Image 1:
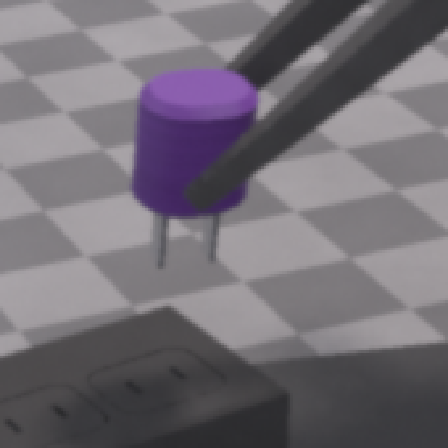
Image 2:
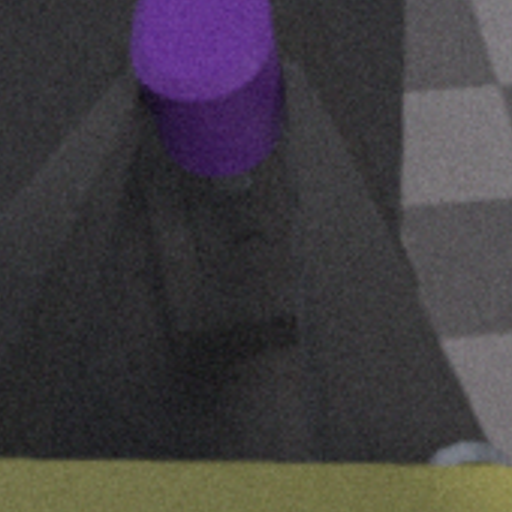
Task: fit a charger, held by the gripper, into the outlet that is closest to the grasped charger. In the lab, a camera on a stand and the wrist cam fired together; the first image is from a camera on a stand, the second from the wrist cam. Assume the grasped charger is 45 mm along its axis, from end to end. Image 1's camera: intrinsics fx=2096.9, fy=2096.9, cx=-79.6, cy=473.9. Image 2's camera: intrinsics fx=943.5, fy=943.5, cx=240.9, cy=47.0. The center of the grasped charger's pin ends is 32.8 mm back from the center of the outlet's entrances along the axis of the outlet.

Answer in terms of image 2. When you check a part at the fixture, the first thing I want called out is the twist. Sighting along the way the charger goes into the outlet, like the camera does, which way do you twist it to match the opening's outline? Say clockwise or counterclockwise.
counterclockwise
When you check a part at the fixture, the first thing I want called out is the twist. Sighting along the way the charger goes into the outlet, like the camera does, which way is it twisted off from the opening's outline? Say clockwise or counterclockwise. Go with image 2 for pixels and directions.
clockwise
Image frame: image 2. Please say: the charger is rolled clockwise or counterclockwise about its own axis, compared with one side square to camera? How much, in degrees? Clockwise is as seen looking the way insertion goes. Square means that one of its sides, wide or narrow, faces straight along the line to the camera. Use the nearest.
13.7° clockwise
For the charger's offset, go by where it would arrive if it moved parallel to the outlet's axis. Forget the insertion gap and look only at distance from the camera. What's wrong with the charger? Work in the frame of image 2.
Too close to the camera.
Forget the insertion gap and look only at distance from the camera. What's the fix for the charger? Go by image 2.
Move it away from the camera.
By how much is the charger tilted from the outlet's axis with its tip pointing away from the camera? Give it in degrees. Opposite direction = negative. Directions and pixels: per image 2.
2.7
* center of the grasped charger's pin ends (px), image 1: (182, 259)
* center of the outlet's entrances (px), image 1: (155, 380)
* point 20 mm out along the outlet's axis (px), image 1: (155, 308)
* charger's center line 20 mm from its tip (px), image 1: (189, 185)
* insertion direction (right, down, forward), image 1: [0.06, 0.84, 0.54]
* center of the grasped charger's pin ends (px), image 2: (234, 158)
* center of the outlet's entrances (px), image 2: (243, 211)
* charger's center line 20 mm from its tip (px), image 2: (220, 104)
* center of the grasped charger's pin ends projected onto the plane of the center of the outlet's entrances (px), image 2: (237, 236)
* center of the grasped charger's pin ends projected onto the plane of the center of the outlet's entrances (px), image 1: (181, 378)
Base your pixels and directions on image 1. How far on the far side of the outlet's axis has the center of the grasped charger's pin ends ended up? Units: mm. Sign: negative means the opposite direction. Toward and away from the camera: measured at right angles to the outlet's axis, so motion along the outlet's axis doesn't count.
0.8
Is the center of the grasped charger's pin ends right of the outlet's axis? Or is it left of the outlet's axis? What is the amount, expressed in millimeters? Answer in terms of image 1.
6.3 mm right
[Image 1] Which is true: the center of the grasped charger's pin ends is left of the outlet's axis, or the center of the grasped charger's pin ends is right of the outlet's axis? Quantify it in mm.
6.3 mm right
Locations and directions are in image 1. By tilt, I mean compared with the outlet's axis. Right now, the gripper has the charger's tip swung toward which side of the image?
Left
